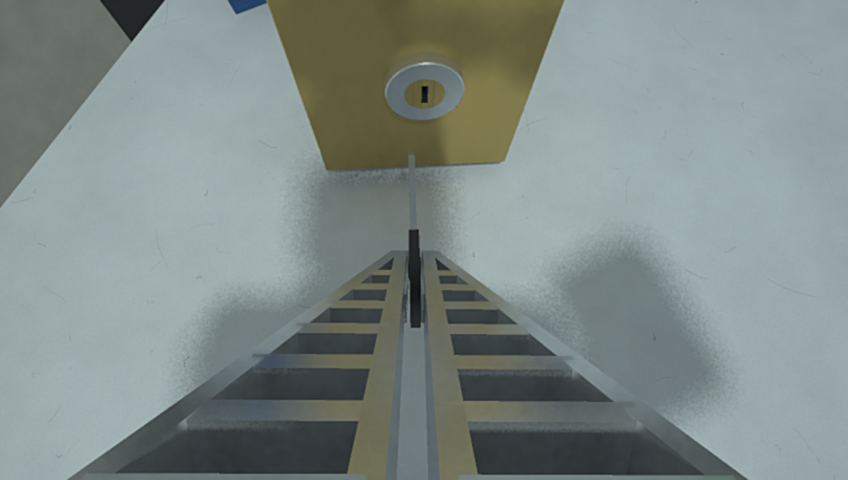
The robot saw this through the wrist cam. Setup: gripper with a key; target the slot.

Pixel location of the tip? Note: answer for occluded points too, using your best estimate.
(411, 153)

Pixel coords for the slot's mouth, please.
(424, 94)

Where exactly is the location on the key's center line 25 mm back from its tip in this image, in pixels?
(413, 223)

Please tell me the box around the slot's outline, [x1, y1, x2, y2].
[421, 85, 428, 103]

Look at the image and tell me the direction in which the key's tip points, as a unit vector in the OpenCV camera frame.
[-0.03, -0.95, 0.32]

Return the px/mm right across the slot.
3.0

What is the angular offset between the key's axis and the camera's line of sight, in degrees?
58

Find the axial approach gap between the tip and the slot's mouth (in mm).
17.7

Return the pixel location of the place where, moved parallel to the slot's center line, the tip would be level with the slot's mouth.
(408, 110)

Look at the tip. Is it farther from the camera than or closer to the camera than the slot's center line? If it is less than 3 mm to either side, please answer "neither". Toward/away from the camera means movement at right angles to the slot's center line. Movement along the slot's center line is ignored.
Farther

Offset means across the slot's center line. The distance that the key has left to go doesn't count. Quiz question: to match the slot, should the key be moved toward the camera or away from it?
Toward it

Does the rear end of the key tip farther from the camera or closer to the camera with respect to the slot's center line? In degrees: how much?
2° farther

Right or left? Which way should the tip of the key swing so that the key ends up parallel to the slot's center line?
Left

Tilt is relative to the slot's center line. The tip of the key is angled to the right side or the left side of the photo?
It is angled to the right side.
